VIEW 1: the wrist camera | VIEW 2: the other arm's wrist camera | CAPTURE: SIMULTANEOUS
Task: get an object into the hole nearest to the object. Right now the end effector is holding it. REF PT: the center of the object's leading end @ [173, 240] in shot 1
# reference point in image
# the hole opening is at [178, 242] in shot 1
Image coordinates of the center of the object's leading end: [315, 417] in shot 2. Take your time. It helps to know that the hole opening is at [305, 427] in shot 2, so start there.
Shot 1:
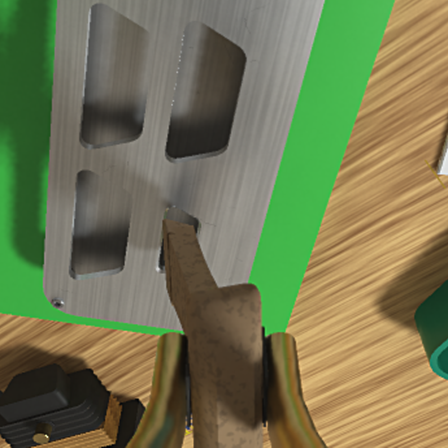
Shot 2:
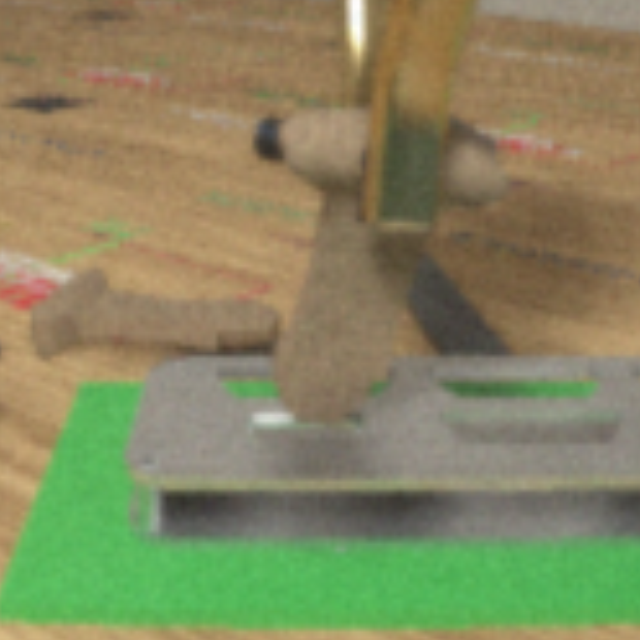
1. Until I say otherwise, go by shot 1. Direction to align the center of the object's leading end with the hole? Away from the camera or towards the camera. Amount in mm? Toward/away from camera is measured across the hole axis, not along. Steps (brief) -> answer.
Shot 1: tip at [173, 240], hole at [178, 242]
Shot 2: tip at [315, 417], hole at [305, 427]
Let g be the gap along the axis, d the offset away from shot 1's camera, and s the offset to the right in shot 1
s ≈ -1.8 mm
In shot 1 it looks -0.7 mm out along the axis: 0.64 g + 0.77 d + 0.01 s = -0.7
In shot 2 it looks 2.3 mm out along the axis: 0.91 g - 0.02 d - 0.42 s = 2.3
Solving: g = 1.6 mm, d = -2.3 mm
Answer: Away, 2.3 mm

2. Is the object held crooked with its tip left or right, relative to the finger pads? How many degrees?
Left, 15 degrees

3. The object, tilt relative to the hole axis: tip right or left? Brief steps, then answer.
Tip at [173, 240]
50 mm back along its center line: [209, 336]
If it were straight, that would be at [155, 372]
The difference has a component of 48.4 px right
At about 4.12 px/mm, that's 48.4 / 4.12 = 11.7 mm
Its tail end leans asin(11.7 / 50) = 14° that way, so its tip points left
Answer: Left

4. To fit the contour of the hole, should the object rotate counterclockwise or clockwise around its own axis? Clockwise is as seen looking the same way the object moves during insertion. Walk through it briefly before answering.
Across its tip, its midline runs from [165, 241] to [180, 239]
Matched to the hole, that would run from [166, 239] to [180, 240]
So it's rolled about 11° counterclockwise
Answer: Clockwise

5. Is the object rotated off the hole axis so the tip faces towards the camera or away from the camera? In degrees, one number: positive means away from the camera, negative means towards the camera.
14

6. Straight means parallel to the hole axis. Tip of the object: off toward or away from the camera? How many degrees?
Away, 14°
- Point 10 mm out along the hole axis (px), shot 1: [175, 264]
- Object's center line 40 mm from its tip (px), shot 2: [361, 269]
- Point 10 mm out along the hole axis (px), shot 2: [305, 386]
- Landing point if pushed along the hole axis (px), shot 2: [315, 423]
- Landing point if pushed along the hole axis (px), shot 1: [173, 236]

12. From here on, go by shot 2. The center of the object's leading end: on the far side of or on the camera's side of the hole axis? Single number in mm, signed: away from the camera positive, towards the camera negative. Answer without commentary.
1.9

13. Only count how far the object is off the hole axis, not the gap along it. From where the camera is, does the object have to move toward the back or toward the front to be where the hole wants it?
front
